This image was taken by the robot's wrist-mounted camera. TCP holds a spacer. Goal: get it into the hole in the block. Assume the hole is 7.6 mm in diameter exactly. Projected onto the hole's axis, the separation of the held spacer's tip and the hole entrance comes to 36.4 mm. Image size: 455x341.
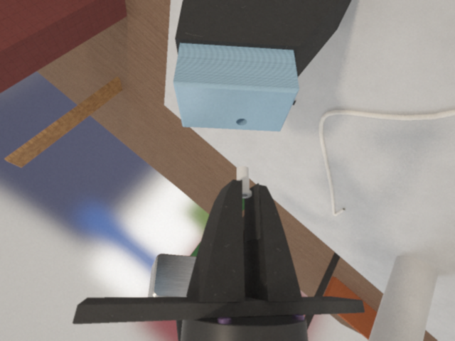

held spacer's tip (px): [242, 168]
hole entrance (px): [241, 122]
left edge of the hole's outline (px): [236, 122]
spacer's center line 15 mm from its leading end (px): [243, 191]
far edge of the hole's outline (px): [241, 125]
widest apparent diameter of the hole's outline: 11 px
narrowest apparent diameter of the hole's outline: 7 px
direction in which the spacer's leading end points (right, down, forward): [0.02, -0.90, 0.44]
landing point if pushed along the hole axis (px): [242, 120]
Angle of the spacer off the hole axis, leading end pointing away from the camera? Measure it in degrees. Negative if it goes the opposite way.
1
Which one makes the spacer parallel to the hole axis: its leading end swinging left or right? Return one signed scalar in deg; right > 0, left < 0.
1
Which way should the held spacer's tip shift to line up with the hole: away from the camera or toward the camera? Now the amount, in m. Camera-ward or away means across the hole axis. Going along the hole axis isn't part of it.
away, 0.0011 m
